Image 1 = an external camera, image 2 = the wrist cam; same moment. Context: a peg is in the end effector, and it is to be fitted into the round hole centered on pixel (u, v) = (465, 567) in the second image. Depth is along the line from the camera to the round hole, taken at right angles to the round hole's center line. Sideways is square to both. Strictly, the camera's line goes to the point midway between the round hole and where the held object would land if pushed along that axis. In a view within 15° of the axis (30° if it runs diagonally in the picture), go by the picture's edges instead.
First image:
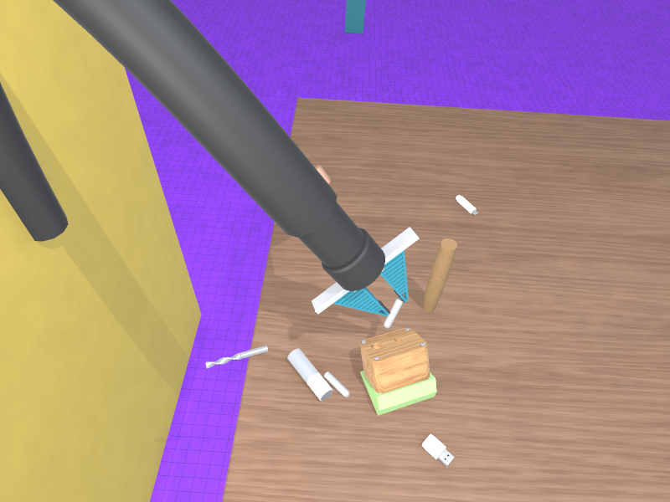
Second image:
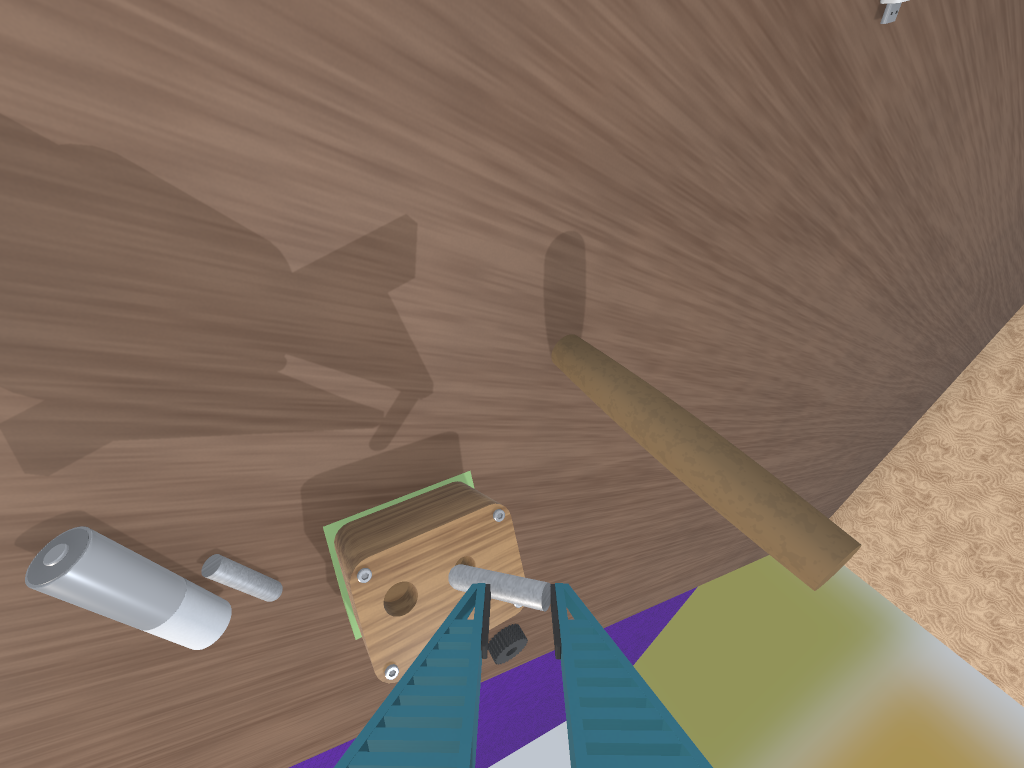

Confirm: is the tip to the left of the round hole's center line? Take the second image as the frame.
Yes

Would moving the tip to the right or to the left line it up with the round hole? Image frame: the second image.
Right

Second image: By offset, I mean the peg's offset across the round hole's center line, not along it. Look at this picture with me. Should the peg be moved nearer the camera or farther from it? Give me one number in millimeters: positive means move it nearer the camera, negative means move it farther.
-12 mm

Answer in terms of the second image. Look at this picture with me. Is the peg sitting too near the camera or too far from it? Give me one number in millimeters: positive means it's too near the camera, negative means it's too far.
+12 mm

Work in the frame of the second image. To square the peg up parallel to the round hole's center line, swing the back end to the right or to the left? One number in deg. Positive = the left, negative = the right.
26.4

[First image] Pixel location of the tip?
(385, 327)

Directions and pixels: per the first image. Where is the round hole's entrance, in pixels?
(398, 339)

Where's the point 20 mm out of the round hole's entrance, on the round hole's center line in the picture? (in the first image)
(396, 324)

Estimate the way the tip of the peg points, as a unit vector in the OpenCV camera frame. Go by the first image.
[-0.41, 0.88, 0.22]

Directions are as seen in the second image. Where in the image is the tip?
(450, 575)

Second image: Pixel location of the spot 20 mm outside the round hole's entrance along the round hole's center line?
(487, 589)

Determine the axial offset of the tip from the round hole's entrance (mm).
15 mm

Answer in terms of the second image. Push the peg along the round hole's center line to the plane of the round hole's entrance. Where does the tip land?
(436, 559)

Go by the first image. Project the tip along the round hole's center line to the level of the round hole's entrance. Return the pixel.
(387, 338)

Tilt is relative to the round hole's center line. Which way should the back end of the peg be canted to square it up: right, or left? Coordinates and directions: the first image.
It should be canted left.
